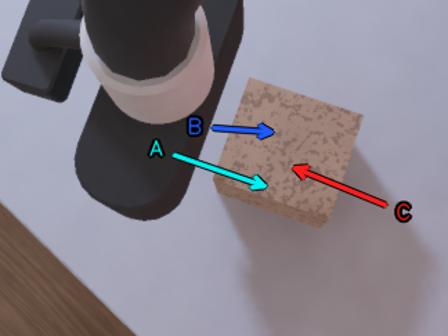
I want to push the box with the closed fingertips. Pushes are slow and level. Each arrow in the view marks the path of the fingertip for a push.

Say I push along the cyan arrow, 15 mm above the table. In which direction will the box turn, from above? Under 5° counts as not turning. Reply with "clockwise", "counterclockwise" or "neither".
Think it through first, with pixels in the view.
The push goes from (174, 155) to (264, 186).
In the view, it goes mostly right.
The center of mass is at (286, 156). Projected to the push's height, it's at (284, 161).
The push's line passes below the center of mass.
Pushing right, below the center of mass, turns it counterclockwise.
Answer: counterclockwise
